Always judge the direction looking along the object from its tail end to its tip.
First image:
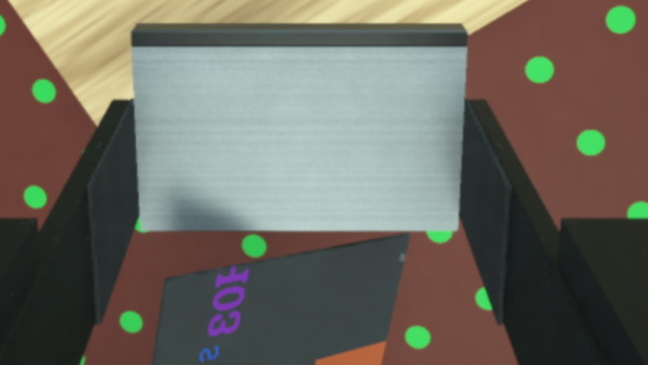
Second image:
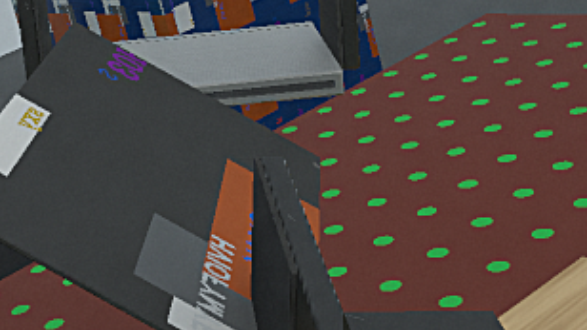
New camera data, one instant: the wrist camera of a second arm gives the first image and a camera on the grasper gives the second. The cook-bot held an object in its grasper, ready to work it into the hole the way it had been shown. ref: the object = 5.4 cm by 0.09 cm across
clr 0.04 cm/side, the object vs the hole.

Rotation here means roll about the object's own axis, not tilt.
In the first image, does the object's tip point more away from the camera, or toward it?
Toward
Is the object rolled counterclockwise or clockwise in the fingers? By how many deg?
Clockwise, 28°
